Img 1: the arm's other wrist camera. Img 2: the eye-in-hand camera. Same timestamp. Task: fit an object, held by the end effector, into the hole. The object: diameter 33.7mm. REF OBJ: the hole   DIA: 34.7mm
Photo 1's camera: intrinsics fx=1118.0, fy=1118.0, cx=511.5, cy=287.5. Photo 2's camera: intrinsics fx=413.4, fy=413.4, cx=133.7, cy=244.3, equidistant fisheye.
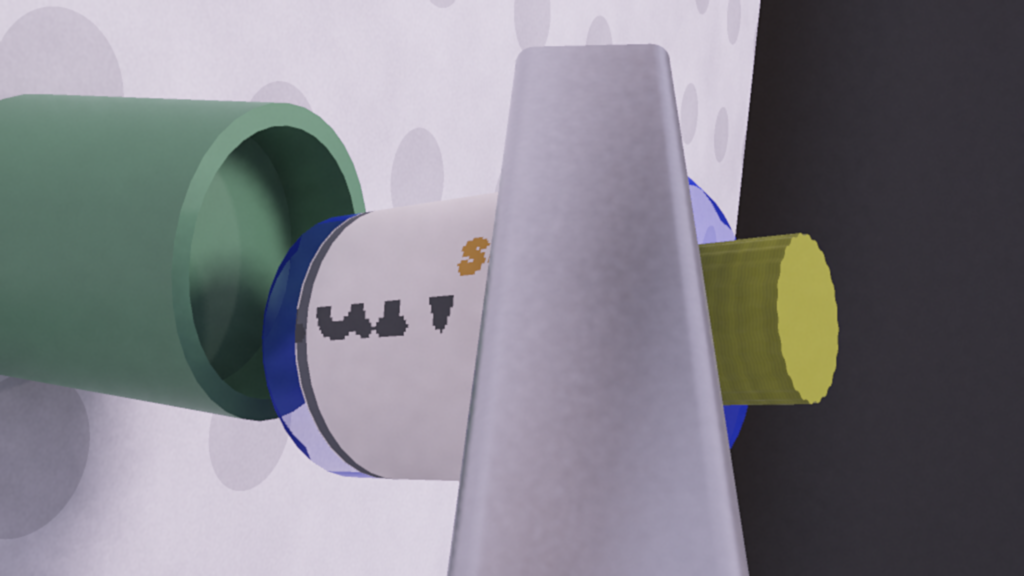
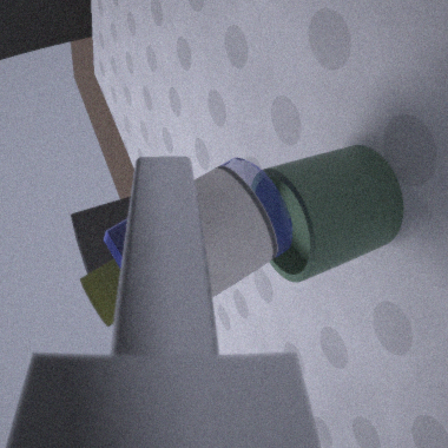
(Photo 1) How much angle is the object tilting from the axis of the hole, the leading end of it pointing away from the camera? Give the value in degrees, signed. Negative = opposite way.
11

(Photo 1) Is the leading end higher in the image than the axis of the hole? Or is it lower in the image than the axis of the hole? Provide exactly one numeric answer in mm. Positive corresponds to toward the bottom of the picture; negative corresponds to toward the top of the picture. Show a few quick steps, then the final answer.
Leading end at (349, 346), hole at (282, 263)
Gap along the axis ≈ 7.0 mm
Pushed straight in, it lands at (304, 339)
Its miss has a component of 73.0 px toward the bottom of the picture
Scale that way ≈ 7.71 px/mm
Offset = 73.0 / 7.71 = 9.5 mm
=> 9.5

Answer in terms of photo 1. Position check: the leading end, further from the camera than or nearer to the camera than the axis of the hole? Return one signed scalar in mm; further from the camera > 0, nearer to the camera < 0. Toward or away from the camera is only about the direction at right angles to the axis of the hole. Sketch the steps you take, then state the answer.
Photo 1: leading end at (349, 346), hole at (282, 263)
Photo 2: leading end at (263, 202), hole at (279, 226)
Let g be the gap along the axis, d the offset away from photo 1's camera, and s the offset downward in photo 1
s ≈ 9.5 mm
In photo 1 it looks 9.6 mm out along the axis: 0.81 g + 0.59 d - 0.02 s = 9.6
In photo 2 it looks -9.0 mm across the axis (down is positive): -0.98 d - 0.22 s = -9.0
Solving: g = 7.0 mm, d = 7.1 mm
=> 7.1

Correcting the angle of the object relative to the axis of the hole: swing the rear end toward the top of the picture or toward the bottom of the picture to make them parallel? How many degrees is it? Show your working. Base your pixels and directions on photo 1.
Leading end at (349, 346)
50 mm back along its center line: (701, 324)
If it were straight, that would be at (728, 400)
The difference has a component of 71.9 px toward the top of the picture
At about 9.27 px/mm, that's 71.9 / 9.27 = 7.8 mm
Its rear end leans asin(7.8 / 50) = 9° that way, so its leading end points toward the bottom of the picture
=> down, 9°
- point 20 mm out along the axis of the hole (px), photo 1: (419, 278)
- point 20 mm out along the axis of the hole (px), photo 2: (228, 243)
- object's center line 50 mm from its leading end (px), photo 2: (127, 283)
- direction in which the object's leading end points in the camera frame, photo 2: [0.86, -0.50, 0.06]
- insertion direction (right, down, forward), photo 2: [0.94, -0.29, 0.16]
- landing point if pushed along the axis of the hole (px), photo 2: (281, 196)

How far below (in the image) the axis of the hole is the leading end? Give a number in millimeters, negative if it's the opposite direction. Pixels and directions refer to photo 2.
-9.3

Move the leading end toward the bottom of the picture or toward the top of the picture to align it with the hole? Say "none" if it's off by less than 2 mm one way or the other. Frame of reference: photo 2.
down
